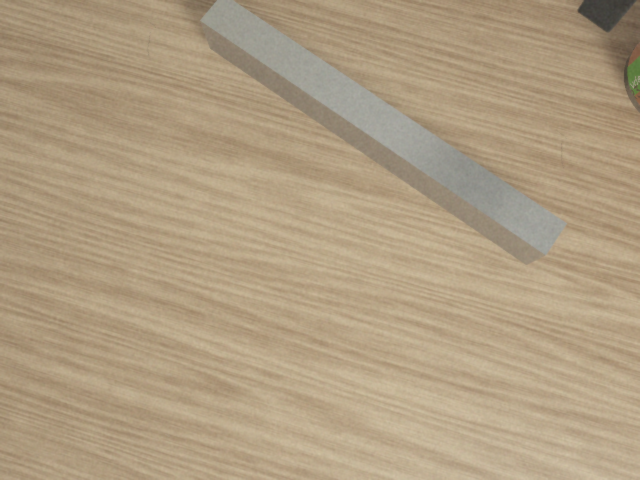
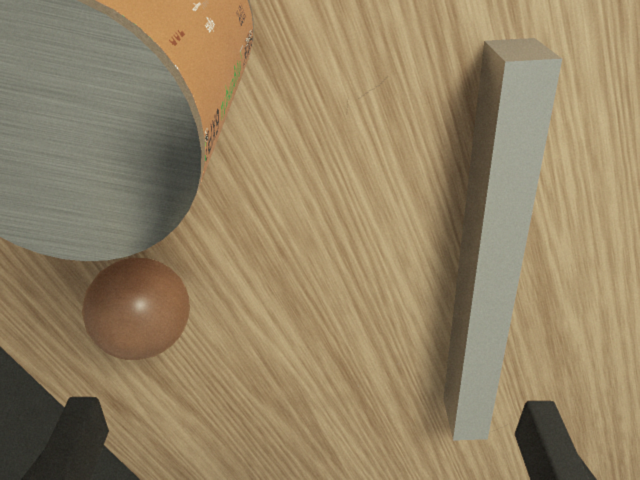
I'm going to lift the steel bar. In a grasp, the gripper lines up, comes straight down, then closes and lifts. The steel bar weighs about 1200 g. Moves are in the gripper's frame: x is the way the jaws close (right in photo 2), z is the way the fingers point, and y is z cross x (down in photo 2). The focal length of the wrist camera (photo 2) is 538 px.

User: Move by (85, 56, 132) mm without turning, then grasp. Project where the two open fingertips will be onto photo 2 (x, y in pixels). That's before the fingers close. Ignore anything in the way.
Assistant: (380, 273) and (580, 275)

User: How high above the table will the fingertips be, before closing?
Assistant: 18 mm

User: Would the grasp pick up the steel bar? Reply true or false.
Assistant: true
